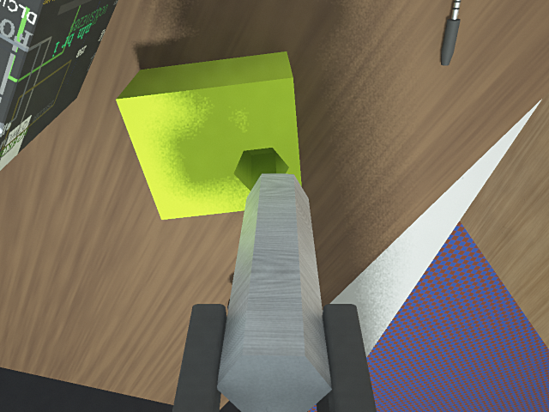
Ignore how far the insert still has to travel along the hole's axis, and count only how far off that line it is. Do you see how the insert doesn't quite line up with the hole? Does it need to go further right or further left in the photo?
It needs to go further left.
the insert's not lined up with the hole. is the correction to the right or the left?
to the left
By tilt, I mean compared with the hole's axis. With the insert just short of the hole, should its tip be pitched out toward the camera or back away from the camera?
Out toward the camera
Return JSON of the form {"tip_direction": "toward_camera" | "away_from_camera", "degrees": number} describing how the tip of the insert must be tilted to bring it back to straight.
{"tip_direction": "toward_camera", "degrees": 6}
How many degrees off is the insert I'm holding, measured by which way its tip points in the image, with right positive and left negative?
3°
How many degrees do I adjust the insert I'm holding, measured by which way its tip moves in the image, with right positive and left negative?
-3°
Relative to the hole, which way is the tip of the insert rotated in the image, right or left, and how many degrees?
Right, 3 degrees
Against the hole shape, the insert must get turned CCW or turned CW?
CCW
